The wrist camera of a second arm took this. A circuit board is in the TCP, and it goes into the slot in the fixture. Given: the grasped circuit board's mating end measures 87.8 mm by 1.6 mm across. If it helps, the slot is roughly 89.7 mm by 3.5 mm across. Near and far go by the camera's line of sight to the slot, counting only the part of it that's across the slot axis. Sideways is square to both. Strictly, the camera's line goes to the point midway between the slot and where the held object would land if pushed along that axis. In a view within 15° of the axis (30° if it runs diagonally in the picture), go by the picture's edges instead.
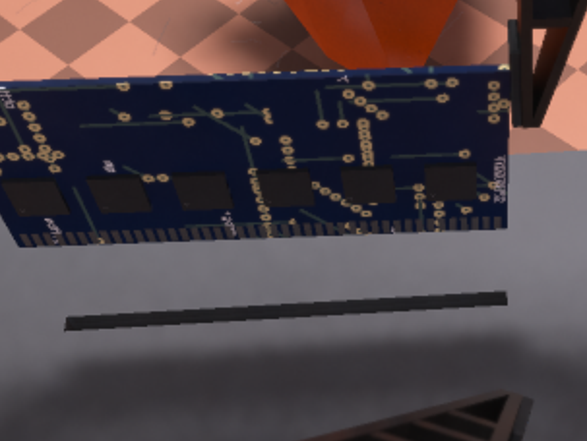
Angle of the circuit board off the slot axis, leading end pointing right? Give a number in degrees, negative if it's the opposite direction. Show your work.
Leading end at (264, 235)
30 mm back along its center line: (232, 117)
If it were straight, that would be at (225, 119)
The difference has a component of 6.8 px right
At about 6.39 px/mm, that's 6.8 / 6.39 = 1.1 mm
Its back end leans asin(1.1 / 30) = 2° that way, so its leading end points left
Answer: -2

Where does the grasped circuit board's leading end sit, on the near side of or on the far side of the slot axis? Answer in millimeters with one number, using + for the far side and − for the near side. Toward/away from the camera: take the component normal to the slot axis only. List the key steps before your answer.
Leading end at (264, 235), slot at (286, 311)
Gap along the axis ≈ 27.0 mm
Pushed straight in, it lands at (292, 317)
Its miss has a component of 8.1 px to the near side
Scale that way ≈ 4.06 px/mm
Offset = 8.1 / 4.06 = 2.0 mm
Answer: -2.0
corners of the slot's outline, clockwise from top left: (68, 316), (504, 290), (505, 305), (65, 331)
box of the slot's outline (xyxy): [65, 290, 505, 331]
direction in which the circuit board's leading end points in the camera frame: [0.00, 0.50, 0.87]
